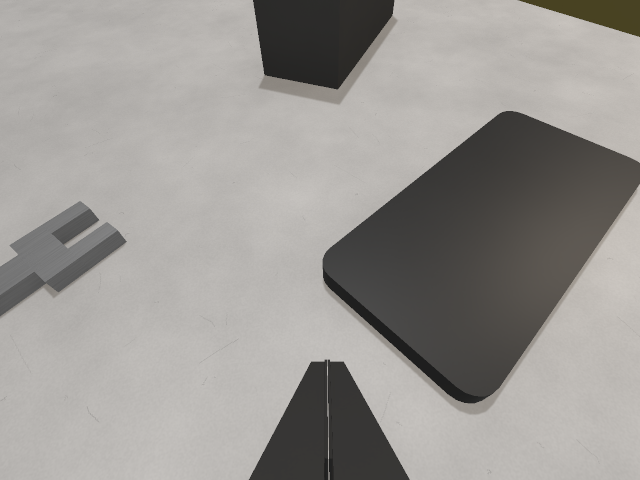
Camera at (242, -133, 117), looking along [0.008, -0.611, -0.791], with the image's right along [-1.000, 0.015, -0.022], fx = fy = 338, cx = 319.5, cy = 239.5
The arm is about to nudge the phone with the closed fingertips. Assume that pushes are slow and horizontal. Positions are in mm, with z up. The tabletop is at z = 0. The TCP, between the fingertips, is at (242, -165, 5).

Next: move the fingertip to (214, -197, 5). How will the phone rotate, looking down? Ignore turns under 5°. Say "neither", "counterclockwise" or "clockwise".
neither
